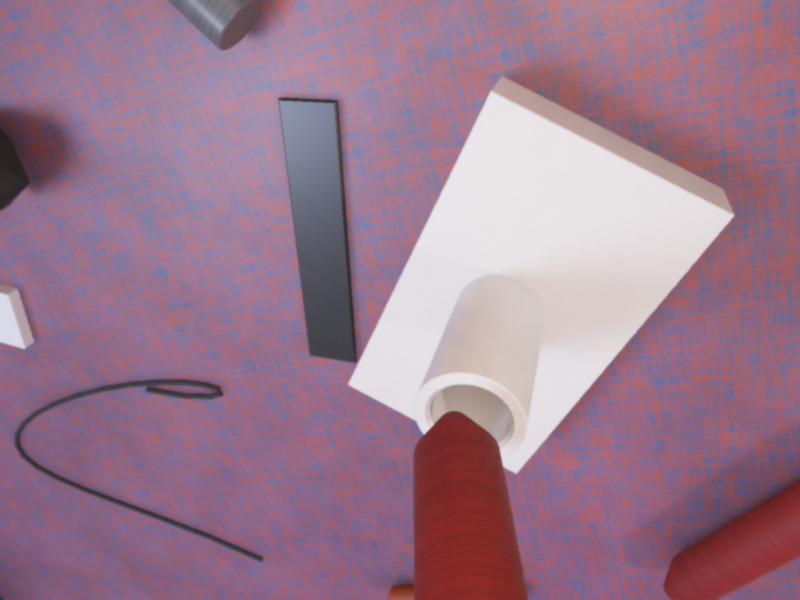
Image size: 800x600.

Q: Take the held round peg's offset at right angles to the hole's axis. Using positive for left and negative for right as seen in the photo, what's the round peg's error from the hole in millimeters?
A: +3.3 mm

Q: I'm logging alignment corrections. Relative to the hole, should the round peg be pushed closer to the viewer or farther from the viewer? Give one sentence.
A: It should be pushed closer to the viewer.

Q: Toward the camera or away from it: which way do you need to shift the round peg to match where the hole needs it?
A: Toward

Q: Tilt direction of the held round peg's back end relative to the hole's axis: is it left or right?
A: Right

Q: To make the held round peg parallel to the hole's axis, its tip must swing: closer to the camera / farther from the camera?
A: Closer

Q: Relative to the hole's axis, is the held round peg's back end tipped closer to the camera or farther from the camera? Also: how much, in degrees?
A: 6.3° closer
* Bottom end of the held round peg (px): (453,423)
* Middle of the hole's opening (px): (468,419)
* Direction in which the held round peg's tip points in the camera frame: [0.02, -0.47, 0.88]
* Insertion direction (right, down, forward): [0.29, -0.50, 0.82]
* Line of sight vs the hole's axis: 42.9°
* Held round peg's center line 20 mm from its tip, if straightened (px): (434,483)
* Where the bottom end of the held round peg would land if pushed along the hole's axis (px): (455,417)
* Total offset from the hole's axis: 3.4 mm
